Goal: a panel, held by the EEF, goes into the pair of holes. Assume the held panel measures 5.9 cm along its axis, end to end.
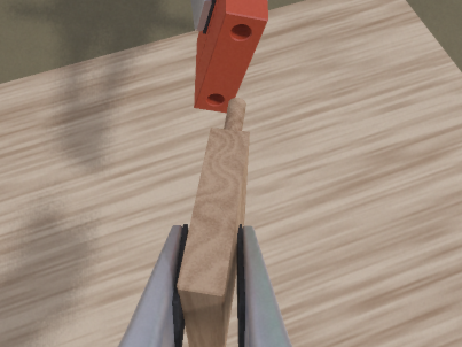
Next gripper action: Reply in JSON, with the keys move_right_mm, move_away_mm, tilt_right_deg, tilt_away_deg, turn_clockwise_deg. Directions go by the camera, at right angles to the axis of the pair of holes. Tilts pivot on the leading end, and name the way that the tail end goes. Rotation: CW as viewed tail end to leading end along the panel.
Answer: {"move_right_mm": -2.9, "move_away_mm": -0.7, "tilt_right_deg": 8, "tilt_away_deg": 2, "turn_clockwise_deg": 15}
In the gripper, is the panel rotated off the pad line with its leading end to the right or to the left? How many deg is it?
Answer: 8.4° right
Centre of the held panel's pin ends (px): [236, 138]
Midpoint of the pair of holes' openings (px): [227, 69]
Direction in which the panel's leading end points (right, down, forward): [0.20, -0.82, 0.54]
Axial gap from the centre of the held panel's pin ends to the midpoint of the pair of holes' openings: 0.0279 m
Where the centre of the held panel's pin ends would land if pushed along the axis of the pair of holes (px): [236, 70]
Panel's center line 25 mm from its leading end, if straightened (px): [237, 211]
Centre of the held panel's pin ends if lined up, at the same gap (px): [227, 137]
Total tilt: 8.6°
